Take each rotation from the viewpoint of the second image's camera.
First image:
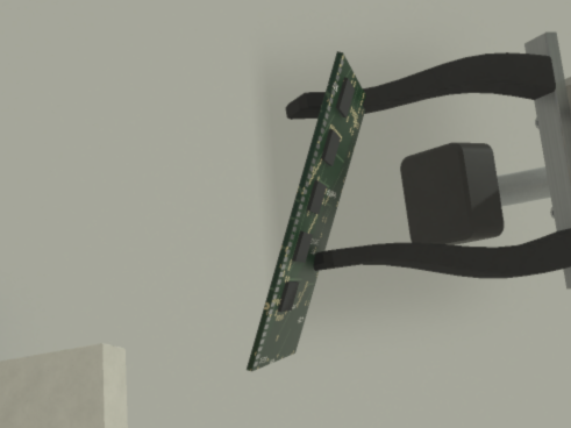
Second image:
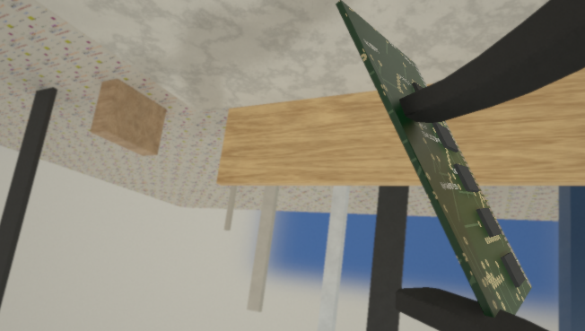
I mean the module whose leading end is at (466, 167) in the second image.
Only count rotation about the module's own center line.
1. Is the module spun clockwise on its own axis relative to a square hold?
No
